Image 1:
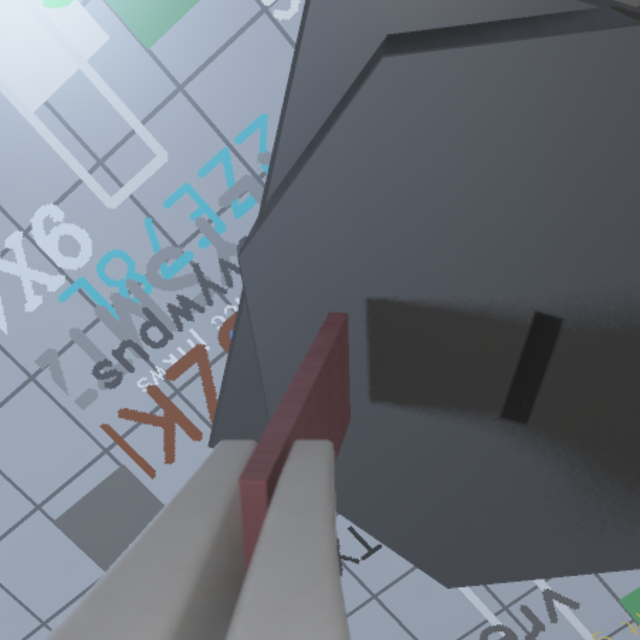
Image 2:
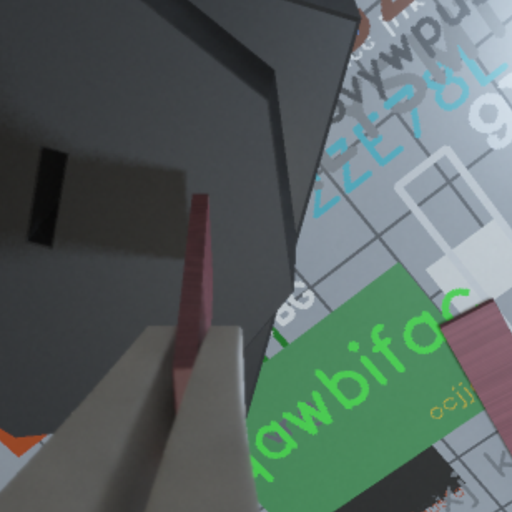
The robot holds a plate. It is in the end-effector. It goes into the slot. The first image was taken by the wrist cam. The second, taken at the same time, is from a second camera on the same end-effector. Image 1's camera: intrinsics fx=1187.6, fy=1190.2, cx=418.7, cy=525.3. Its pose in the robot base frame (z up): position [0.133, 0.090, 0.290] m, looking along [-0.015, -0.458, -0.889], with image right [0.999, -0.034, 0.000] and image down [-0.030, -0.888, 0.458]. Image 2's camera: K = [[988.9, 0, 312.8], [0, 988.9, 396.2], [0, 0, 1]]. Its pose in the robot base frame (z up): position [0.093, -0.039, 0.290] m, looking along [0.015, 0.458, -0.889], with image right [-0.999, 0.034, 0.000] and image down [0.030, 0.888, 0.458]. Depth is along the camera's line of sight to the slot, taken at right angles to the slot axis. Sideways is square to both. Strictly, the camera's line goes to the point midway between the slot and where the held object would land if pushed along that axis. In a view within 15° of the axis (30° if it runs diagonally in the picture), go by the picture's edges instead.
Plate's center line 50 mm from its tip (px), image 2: (194, 352)
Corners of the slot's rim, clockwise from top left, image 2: (41, 147), (66, 154), (50, 247), (27, 241)
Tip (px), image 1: (340, 367)
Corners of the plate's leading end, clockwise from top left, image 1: (329, 311), (348, 312), (350, 419), (332, 419)
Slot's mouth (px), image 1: (531, 370)
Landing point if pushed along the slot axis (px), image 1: (344, 344)
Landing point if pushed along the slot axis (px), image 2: (208, 221)
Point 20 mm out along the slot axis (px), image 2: (21, 228)
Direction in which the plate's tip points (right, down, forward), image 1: [0.07, -0.42, 0.91]
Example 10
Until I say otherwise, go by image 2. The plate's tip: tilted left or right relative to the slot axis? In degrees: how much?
Left, 5°
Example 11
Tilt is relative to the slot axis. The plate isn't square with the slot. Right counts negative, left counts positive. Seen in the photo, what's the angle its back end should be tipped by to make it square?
5°
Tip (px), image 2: (202, 238)
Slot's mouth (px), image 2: (46, 198)
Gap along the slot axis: 11.7 mm
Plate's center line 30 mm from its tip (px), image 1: (313, 428)
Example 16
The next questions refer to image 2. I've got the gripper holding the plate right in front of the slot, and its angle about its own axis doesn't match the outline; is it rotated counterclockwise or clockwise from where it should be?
It's rotated 16° counterclockwise from where it should be.
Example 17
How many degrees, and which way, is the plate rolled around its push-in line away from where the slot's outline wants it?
16° counterclockwise.
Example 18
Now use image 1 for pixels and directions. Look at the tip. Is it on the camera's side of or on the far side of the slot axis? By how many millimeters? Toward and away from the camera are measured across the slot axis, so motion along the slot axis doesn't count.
Camera's side, 6.4 mm
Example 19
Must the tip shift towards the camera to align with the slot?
No
